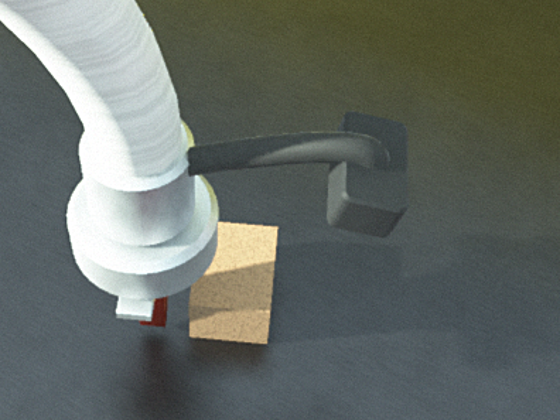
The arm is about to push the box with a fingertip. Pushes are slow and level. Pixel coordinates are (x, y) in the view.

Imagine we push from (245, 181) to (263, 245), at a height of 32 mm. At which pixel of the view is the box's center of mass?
(233, 281)

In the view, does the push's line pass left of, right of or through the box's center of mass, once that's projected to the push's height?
Right of it

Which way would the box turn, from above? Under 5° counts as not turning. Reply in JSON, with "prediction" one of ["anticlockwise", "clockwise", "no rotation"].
{"prediction": "clockwise"}
